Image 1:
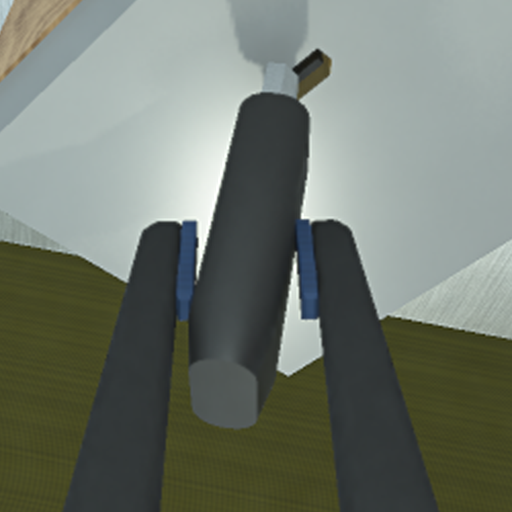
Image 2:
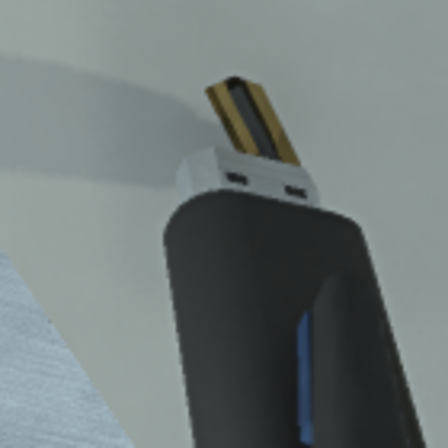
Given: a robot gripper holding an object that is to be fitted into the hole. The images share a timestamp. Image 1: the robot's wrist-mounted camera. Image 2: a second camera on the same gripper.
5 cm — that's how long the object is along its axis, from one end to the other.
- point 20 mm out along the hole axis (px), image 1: (302, 174)
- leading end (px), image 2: (249, 171)
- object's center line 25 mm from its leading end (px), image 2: (293, 369)
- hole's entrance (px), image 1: (295, 85)
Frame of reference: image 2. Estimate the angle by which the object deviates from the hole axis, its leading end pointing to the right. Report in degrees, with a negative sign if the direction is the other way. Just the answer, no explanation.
3
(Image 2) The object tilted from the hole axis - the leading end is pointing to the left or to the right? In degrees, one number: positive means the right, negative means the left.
3
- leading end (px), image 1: (282, 97)
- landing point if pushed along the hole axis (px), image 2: (243, 151)
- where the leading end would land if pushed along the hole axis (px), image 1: (281, 81)
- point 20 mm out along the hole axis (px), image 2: (294, 251)
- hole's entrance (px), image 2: (257, 136)
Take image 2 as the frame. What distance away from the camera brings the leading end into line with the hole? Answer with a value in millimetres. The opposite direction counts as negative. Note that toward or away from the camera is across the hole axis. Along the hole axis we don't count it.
-1.3
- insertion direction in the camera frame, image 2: [-0.16, -0.52, 0.84]
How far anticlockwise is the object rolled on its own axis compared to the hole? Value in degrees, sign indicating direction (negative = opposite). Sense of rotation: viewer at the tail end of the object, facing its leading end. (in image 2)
44
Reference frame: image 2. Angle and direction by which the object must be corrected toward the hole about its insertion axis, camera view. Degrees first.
44° clockwise
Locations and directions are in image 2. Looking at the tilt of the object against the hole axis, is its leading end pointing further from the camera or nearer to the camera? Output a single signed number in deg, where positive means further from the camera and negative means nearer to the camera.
-10
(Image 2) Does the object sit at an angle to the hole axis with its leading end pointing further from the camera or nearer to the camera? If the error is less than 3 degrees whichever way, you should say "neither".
nearer
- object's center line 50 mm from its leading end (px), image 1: (224, 393)
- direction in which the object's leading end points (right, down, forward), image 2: [-0.15, -0.66, 0.73]
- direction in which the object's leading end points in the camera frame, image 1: [0.18, -0.66, 0.73]
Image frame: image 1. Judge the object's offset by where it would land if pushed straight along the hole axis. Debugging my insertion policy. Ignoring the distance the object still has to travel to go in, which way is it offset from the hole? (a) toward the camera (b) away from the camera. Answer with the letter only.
a
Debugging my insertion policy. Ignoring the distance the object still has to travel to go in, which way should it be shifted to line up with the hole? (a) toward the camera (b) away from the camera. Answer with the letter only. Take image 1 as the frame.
b
